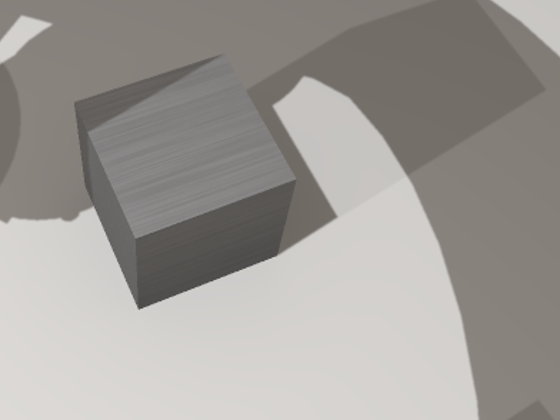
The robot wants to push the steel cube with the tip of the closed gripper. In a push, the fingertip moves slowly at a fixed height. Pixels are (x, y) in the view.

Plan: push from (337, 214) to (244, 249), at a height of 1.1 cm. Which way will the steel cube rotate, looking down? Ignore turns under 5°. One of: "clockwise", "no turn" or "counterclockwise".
clockwise
